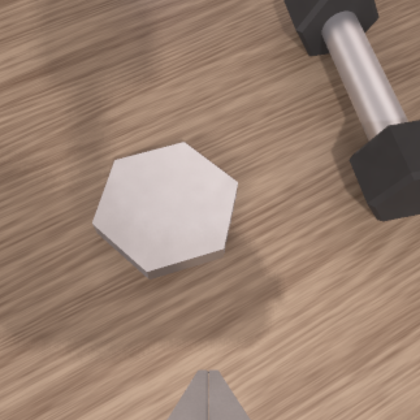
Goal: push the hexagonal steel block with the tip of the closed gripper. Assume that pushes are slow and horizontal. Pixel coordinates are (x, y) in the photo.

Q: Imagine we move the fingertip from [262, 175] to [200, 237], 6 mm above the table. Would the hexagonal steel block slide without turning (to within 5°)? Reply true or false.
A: false
